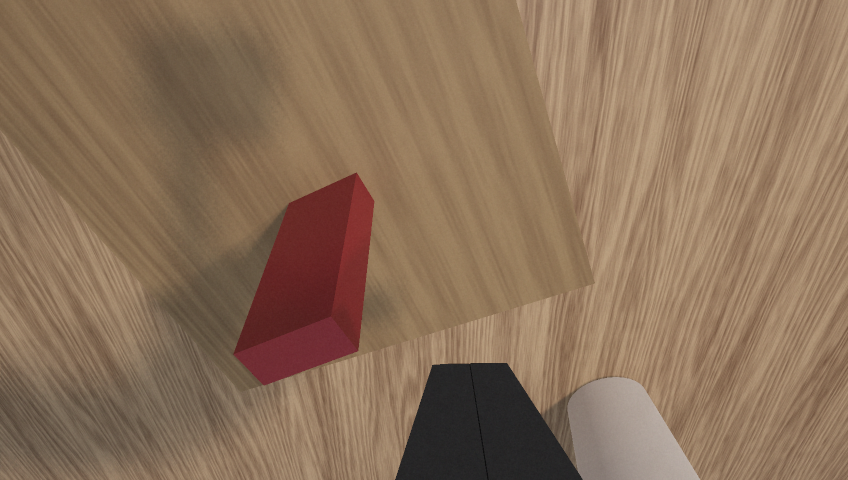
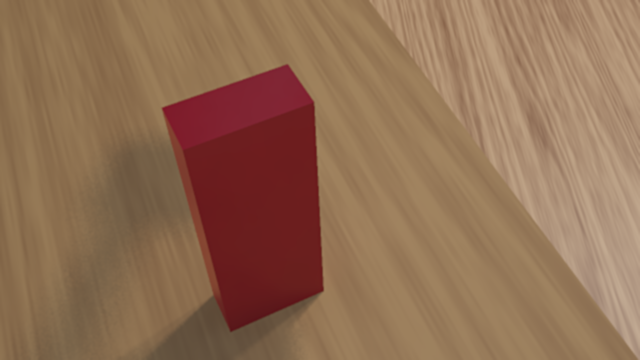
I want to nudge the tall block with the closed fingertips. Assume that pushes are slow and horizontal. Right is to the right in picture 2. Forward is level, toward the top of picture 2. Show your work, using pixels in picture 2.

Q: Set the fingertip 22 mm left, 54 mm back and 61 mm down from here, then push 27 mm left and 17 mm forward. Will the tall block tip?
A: Center of mass: [255, 214]
Path: [339, 205] to [238, 156]
The push is 72 mm up, and the edge of the base is 9 mm past the center of mass.
Tipping takes table friction over about 0.1, and most tables have more.
Answer: Yes
